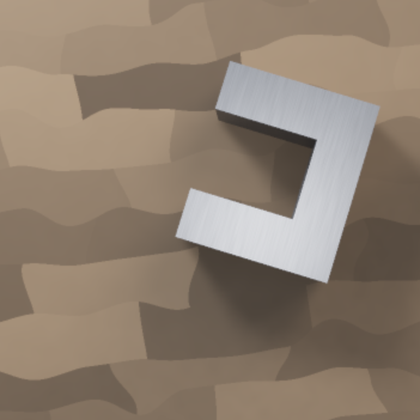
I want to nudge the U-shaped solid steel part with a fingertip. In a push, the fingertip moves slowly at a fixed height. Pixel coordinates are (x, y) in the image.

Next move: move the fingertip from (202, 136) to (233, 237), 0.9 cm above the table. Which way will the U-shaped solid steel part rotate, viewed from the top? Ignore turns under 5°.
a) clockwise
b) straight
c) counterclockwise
c
